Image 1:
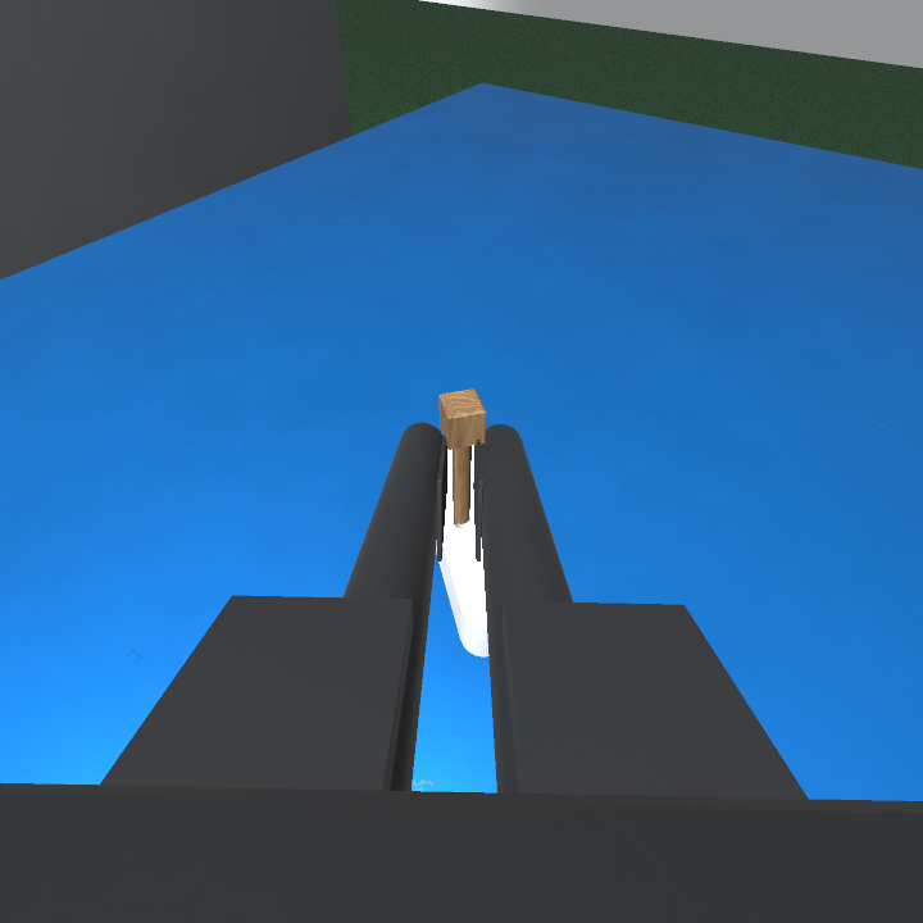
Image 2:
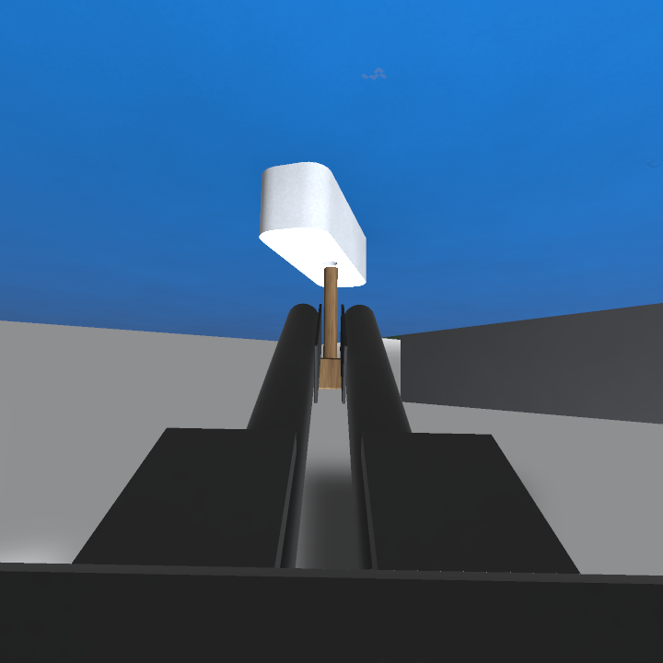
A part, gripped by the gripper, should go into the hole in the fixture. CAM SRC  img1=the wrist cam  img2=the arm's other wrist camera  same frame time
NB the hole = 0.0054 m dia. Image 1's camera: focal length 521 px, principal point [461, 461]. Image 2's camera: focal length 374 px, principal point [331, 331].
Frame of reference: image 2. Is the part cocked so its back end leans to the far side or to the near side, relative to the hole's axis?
far side

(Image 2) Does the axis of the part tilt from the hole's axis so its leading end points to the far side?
no

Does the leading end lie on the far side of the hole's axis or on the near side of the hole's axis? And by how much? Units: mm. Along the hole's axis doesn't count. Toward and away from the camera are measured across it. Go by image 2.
far side, 0.4 mm

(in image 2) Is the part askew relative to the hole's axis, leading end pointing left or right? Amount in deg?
left, 0.3°
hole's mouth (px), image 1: [462, 521]
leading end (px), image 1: [461, 517]
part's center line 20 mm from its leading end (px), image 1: [461, 471]
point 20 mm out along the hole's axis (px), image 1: [463, 479]
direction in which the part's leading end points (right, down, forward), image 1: [0.00, 0.69, 0.72]
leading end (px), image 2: [331, 268]
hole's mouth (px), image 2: [330, 263]
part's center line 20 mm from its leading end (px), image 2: [330, 321]
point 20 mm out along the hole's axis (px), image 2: [329, 316]
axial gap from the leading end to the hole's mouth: 1.7 mm
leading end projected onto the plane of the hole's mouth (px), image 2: [331, 263]
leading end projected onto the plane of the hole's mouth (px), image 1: [461, 520]
